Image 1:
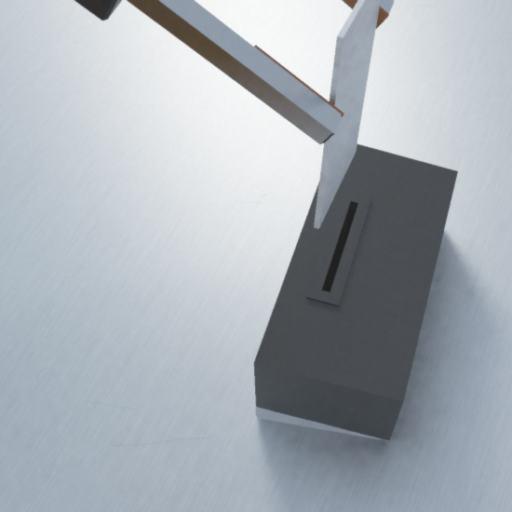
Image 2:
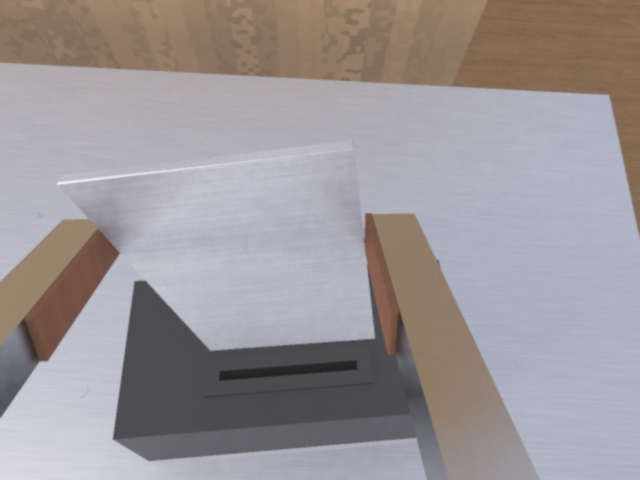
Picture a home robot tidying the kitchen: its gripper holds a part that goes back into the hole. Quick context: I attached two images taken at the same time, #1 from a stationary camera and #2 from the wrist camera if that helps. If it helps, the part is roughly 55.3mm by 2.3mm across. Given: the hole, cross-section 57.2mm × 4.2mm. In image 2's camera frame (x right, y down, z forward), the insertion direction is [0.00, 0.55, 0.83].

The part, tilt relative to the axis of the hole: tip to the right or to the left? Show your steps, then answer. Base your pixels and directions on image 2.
Tip at (291, 341)
50 mm back along its center line: (254, 268)
If it were straight, that would be at (283, 265)
The difference has a component of 29.1 px to the left
At about 4.06 px/mm, that's 29.1 / 4.06 = 7.2 mm
Its tail end leans asin(7.2 / 50) = 8° that way, so its tip points to the right
Answer: Right

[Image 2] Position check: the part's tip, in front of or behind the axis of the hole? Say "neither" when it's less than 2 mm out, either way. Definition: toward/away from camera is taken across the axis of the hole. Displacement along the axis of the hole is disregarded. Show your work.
Image 2: tip at (291, 341), hole at (288, 370)
Image 1: tip at (335, 187), hole at (340, 244)
Let g be the gap along the axis, d the offset away from image 2's camera, and s the offset to the right in image 2
s ≈ 2.2 mm
In image 2 it looks 9.1 mm out along the axis: 0.32 g + 0.95 d - 0.02 s = 9.1
In image 1 it looks 24.7 mm out along the axis: 0.59 g - 0.07 d - 0.81 s = 24.7
Solving: g = 44.3 mm, d = -5.3 mm
Answer: In front

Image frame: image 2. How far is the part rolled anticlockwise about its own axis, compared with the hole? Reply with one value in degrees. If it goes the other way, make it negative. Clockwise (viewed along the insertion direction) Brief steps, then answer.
Across its tip, its midline runs from (211, 347) to (374, 335)
Matched to the hole, that would run from (210, 352) to (373, 330)
So it's rolled about 3° clockwise
Answer: -3

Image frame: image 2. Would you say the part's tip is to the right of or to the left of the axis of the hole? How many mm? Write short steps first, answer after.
Tip at (291, 341), hole at (288, 370)
Gap along the axis ≈ 44.3 mm
Pushed straight in, it lands at (295, 382)
Its miss has a component of 5.4 px to the right
Scale that way ≈ 2.44 px/mm
Offset = 5.4 / 2.44 = 2.2 mm
Answer: Right, 2.2 mm
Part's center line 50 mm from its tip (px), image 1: (349, 92)
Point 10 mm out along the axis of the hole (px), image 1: (342, 232)
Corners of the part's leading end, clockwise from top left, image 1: (351, 150), (355, 152), (318, 229), (313, 227)
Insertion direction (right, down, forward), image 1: [-0.17, 0.48, 0.86]
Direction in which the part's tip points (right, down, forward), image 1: [-0.19, 0.59, 0.78]
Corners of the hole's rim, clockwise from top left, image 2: (219, 371), (356, 360), (357, 369), (219, 381)
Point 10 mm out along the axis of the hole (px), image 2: (287, 362)
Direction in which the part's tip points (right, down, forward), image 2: [0.14, 0.54, 0.83]
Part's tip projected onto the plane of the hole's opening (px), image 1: (329, 246)

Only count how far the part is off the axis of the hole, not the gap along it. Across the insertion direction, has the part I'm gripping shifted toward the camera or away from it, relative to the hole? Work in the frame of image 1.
It has shifted toward the camera.

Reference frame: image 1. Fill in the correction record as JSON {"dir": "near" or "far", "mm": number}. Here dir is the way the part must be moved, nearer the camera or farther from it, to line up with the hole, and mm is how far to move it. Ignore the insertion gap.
{"dir": "far", "mm": 1.7}

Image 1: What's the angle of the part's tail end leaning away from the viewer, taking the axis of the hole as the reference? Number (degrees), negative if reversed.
8
